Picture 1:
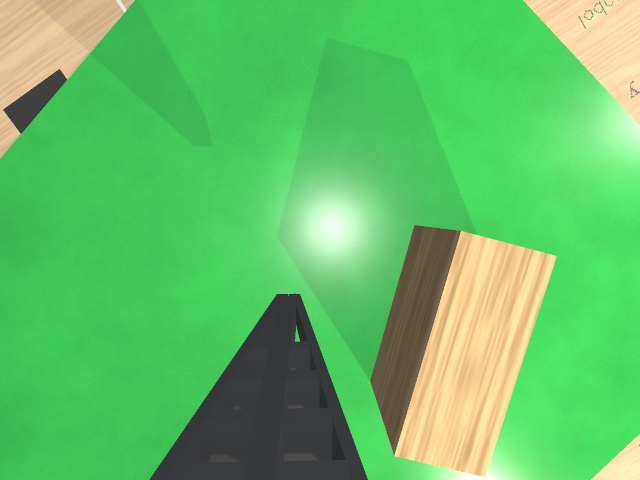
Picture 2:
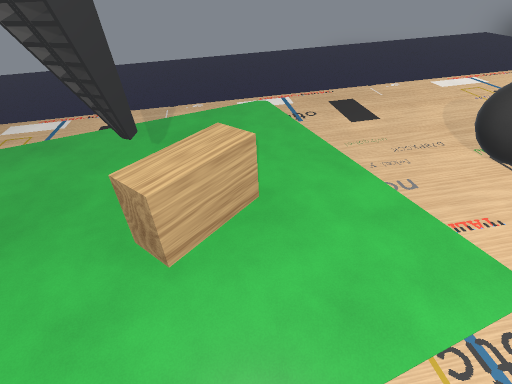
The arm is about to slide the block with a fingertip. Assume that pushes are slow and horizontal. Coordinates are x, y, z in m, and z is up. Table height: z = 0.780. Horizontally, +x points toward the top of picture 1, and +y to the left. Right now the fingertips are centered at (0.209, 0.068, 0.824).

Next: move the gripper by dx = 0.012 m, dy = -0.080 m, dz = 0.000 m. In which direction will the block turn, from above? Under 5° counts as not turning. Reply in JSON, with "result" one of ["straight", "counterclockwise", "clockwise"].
{"result": "clockwise"}
